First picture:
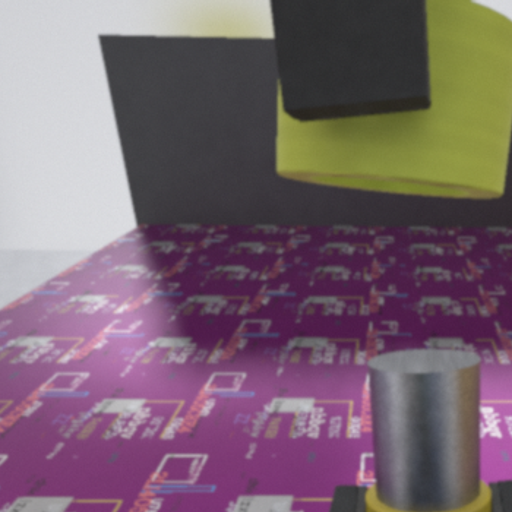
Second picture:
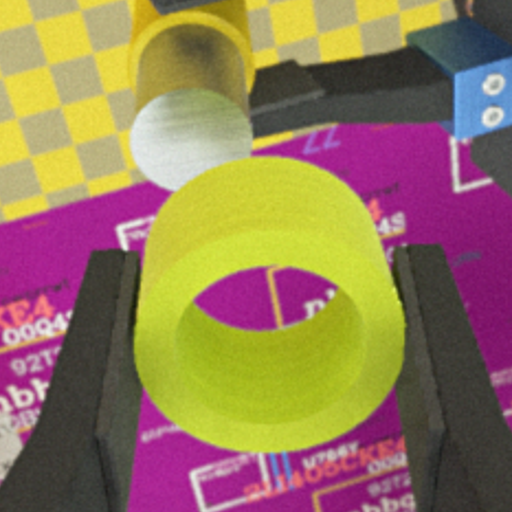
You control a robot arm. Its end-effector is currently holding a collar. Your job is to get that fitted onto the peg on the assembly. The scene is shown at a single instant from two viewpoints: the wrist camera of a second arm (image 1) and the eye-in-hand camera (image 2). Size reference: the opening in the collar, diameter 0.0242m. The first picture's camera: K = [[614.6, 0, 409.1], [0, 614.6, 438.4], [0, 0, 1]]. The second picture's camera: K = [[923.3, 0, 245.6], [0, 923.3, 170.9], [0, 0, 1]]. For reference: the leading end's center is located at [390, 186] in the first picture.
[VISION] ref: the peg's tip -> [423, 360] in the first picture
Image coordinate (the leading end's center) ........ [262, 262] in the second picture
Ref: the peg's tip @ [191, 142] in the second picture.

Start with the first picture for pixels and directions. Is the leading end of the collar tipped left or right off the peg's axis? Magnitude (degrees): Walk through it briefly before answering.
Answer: Leading end at [390, 186]
10 mm back along its center line: [396, 113]
If it were straight, that would be at [387, 112]
The difference has a component of 8.8 px right
At about 6.83 px/mm, that's 8.8 / 6.83 = 1.3 mm
Its rear end leans asin(1.3 / 10) = 7° that way, so its leading end points left
Answer: Left, 7°

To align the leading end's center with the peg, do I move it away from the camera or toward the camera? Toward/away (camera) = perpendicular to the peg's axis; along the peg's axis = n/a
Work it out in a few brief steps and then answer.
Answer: The first picture: leading end at [390, 186], peg at [423, 360]
The second picture: leading end at [262, 262], peg at [191, 142]
Let g be the gap along the axis, d the offset away from the first picture's camera, and s the offset to the right in the first picture
s ≈ -4.3 mm
In the first picture it looks 26.3 mm out along the axis: 0.98 g + 0.2 d = 26.3
In the second picture it looks 9.9 mm across the axis (right is positive): -0.99 d - 0.16 s = 9.9
Solving: g = 28.7 mm, d = -9.3 mm
Answer: Away

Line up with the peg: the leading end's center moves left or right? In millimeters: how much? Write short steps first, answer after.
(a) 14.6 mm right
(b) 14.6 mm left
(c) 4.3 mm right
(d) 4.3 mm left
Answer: Leading end at [390, 186], peg at [423, 360]
Gap along the axis ≈ 28.9 mm
Pushed straight on, it lands at [399, 372]
Its miss has a component of 24.8 px left
Scale that way ≈ 5.74 px/mm
Offset = 24.8 / 5.74 = 4.3 mm
Answer: c
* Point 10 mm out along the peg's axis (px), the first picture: [421, 304]
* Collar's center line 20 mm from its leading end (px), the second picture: [270, 346]
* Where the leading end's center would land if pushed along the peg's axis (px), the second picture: [250, 155]
